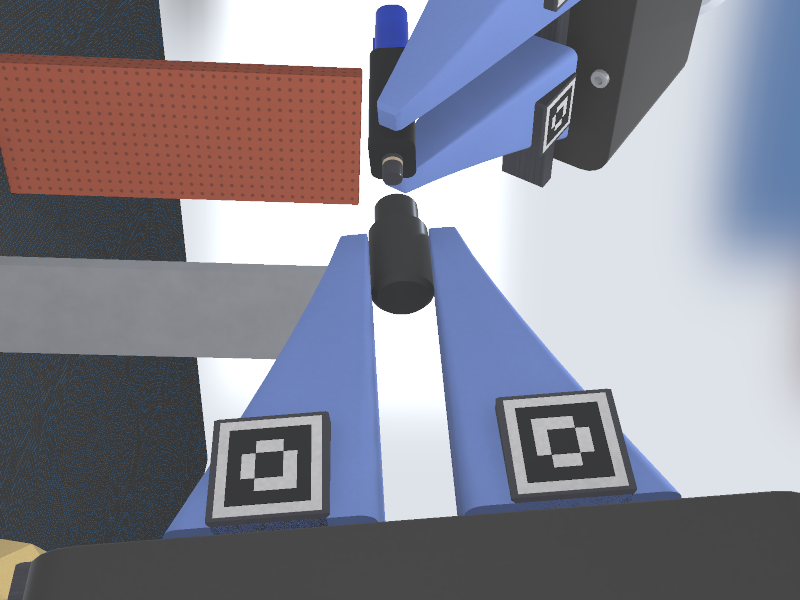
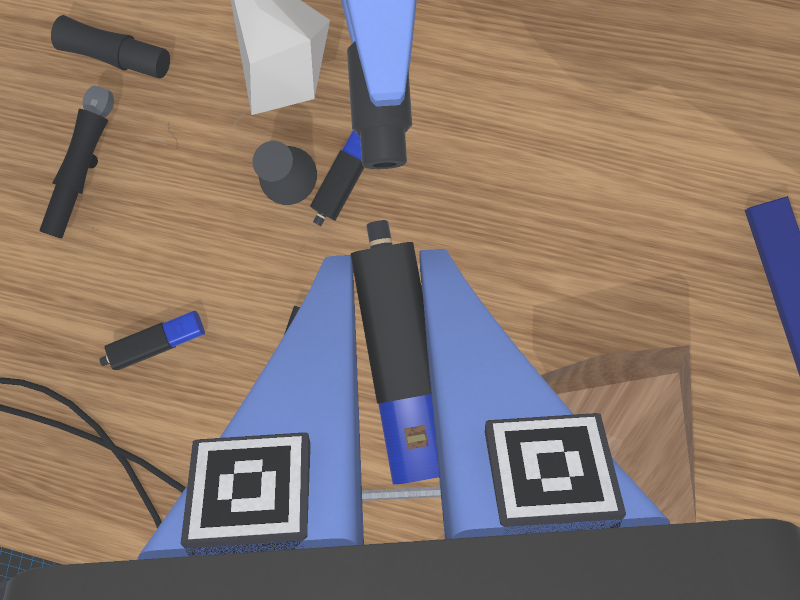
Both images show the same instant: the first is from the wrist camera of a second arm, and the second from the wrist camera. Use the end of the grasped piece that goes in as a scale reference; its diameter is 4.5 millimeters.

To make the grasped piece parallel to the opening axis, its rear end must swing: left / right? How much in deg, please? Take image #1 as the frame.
3 degrees left
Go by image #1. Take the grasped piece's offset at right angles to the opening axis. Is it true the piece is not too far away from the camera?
No
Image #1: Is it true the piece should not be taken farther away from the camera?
Yes
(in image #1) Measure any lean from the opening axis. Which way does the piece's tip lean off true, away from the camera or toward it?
Away
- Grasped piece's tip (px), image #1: (392, 179)
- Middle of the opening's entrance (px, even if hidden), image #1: (395, 208)
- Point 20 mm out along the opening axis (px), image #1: (390, 144)
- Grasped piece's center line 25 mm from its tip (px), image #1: (392, 97)
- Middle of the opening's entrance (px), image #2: (384, 165)
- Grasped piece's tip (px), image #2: (377, 222)
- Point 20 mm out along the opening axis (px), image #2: (391, 266)
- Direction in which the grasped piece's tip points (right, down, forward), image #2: [-0.18, -0.98, 0.08]
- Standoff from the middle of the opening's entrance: 11 mm
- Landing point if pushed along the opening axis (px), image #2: (373, 165)
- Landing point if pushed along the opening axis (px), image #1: (395, 216)
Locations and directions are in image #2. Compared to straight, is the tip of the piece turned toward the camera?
No
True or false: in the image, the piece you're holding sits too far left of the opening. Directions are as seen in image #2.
True
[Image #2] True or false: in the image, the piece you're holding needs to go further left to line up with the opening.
False
